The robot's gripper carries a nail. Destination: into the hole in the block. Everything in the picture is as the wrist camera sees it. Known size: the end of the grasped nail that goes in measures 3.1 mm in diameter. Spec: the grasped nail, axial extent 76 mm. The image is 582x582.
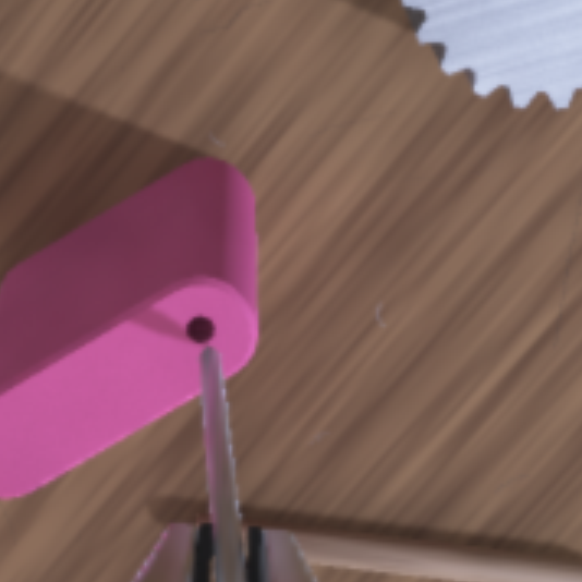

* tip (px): (208, 347)
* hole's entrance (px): (200, 329)
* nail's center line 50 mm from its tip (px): (225, 516)
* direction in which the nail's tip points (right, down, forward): [-0.05, -0.07, 1.00]
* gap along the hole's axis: 0.2 mm
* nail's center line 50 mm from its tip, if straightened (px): (198, 572)
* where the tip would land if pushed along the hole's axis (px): (208, 346)

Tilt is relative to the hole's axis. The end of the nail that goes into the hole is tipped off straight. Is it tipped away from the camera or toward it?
away

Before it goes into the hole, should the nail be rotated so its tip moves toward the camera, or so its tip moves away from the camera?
It should be rotated so its tip moves toward the camera.

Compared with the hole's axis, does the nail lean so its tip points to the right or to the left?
left

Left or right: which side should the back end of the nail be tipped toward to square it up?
Left

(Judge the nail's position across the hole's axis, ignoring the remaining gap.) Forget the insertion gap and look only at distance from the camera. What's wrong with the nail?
Too far from the camera.
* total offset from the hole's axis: 2.7 mm
